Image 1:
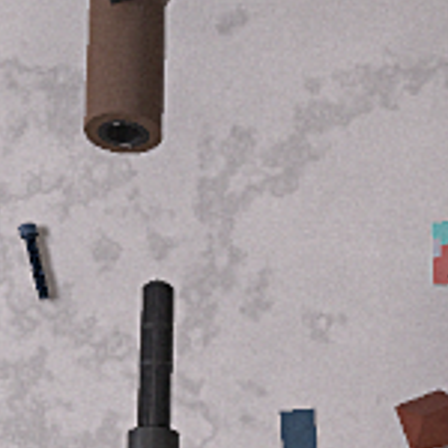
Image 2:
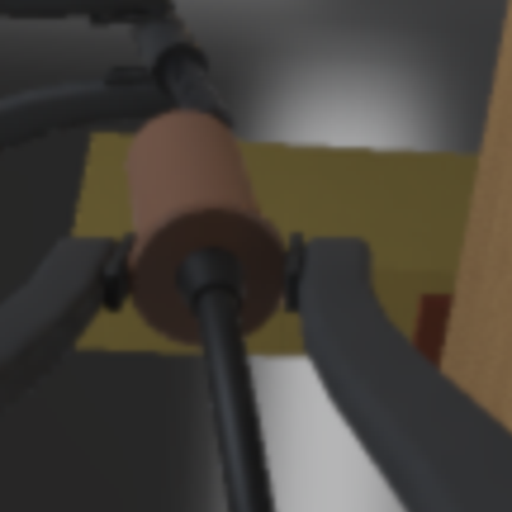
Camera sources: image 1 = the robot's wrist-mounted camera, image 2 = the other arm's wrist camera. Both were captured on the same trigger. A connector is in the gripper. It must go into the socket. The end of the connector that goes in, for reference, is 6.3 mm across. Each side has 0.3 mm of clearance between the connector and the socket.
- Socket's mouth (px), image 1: [123, 134]
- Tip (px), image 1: [158, 285]
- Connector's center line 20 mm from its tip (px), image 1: [155, 382]
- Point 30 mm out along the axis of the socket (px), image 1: [118, 283]
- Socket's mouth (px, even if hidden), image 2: [184, 165]
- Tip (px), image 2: [214, 129]
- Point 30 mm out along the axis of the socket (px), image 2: [167, 89]
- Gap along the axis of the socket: 2.80 cm
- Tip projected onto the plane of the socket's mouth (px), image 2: [237, 203]
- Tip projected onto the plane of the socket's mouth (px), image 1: [162, 149]

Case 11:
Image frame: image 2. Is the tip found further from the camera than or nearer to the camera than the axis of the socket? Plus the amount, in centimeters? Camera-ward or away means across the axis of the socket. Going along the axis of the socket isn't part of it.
0.72 cm further

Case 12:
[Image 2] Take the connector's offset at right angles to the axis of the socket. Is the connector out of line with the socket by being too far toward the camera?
No
